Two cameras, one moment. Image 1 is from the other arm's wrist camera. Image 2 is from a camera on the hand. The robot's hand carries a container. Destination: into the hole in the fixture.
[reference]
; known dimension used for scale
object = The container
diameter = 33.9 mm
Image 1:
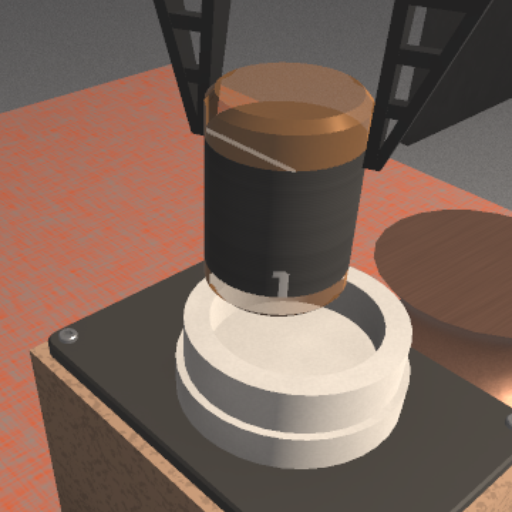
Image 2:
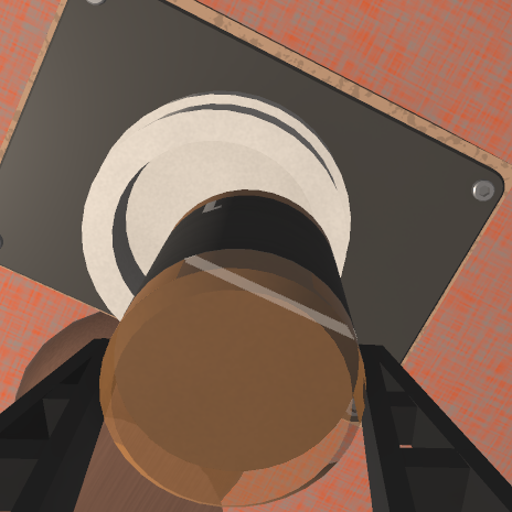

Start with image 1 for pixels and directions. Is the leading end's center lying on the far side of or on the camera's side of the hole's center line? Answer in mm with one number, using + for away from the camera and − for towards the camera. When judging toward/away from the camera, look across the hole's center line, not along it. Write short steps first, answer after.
Image 1: leading end at [274, 278], hole at [297, 317]
Image 2: leading end at [248, 270], hole at [214, 241]
Let g be the gap along the axis, d the offset away from image 1's camera, and s the offset to the right in image 1
s ≈ -6.4 mm
In image 1 it looks 8.4 mm out along the axis: 0.8 g + 0.6 d + 0.01 s = 8.4
In image 2 it looks 8.2 mm across the axis (right is positive): 0.55 d - 0.84 s = 8.2
Solving: g = 6.7 mm, d = 5.1 mm
Answer: 5.1

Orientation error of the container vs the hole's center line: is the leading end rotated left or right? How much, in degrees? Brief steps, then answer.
Leading end at [274, 278]
30 mm back along its center line: [284, 159]
If it were straight, that would be at [286, 159]
The difference has a component of 2.4 px left
At about 4.74 px/mm, that's 2.4 / 4.74 = 0.5 mm
Its tail end leans asin(0.5 / 30) = 1° that way, so its leading end points right
Answer: right, 1°

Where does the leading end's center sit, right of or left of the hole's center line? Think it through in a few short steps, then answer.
Leading end at [274, 278], hole at [297, 317]
Gap along the axis ≈ 6.7 mm
Pushed straight in, it lands at [272, 301]
Its miss has a component of 26.2 px left
Scale that way ≈ 4.12 px/mm
Offset = 26.2 / 4.12 = 6.4 mm
Answer: left

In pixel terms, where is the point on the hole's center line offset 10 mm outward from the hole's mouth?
[301, 282]

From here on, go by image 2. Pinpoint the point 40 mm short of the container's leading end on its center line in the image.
[235, 381]

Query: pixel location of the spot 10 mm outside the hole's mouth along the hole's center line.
[208, 258]

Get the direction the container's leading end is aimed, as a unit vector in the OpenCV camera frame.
[-0.02, -0.21, 0.98]

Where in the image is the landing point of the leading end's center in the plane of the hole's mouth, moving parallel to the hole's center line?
[250, 258]

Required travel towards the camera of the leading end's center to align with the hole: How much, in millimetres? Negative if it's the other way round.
1.7
